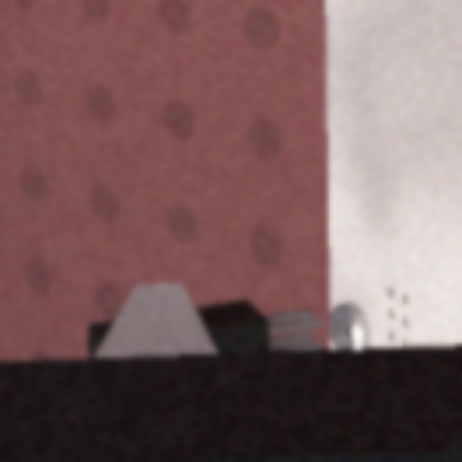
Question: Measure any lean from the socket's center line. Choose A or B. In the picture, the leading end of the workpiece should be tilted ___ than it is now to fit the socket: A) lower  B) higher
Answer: B
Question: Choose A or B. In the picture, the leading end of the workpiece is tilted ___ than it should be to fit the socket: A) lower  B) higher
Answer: A
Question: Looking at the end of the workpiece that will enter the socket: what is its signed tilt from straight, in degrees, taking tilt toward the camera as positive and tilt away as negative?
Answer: 11°
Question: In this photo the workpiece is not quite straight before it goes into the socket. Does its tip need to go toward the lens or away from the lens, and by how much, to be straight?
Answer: Away from the lens, 11°
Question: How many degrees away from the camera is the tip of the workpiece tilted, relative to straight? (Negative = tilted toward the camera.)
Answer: -11°
